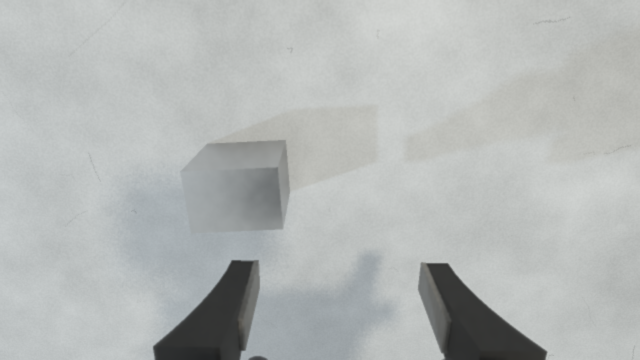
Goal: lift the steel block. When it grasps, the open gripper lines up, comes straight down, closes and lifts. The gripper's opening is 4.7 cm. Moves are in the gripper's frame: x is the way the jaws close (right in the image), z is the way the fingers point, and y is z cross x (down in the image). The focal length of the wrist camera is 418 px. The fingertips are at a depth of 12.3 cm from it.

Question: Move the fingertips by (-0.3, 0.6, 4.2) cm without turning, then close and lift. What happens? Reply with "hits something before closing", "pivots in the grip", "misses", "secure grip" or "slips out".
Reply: misses
